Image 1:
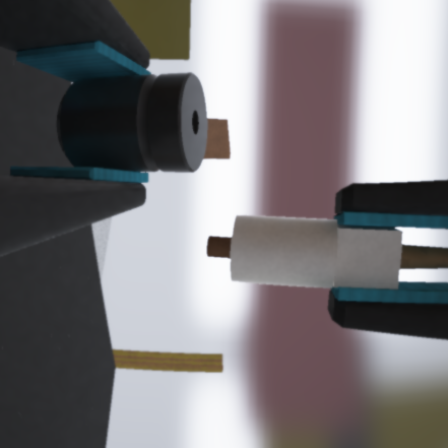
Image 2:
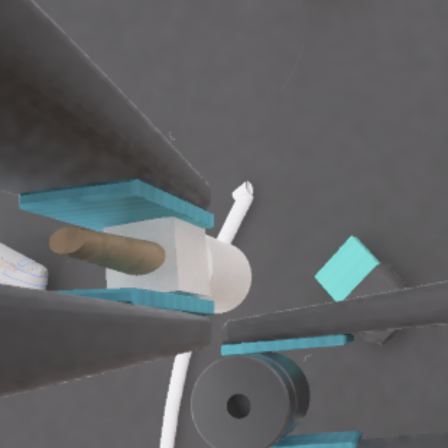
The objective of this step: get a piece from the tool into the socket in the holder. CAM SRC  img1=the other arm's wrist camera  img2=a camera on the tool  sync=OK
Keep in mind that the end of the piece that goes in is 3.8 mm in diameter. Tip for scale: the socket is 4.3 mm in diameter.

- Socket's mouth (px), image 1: [195, 122]
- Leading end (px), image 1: [208, 246]
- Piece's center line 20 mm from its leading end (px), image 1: [325, 253]
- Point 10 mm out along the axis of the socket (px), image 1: [252, 121]
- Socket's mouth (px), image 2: [238, 406]
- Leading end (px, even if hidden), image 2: [227, 280]
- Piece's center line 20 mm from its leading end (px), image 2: [178, 267]
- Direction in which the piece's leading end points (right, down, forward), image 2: [0.39, 0.05, 0.92]
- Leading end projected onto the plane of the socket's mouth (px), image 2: [232, 281]
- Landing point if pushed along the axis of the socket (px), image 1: [191, 245]

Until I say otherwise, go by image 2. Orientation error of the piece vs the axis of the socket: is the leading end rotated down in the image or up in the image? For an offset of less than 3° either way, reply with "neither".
neither

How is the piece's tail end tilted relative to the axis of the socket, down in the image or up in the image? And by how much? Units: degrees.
1.0° up

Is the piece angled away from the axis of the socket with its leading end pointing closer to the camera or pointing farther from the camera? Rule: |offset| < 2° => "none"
Closer

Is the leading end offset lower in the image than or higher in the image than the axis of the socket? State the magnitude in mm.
21.4 mm higher
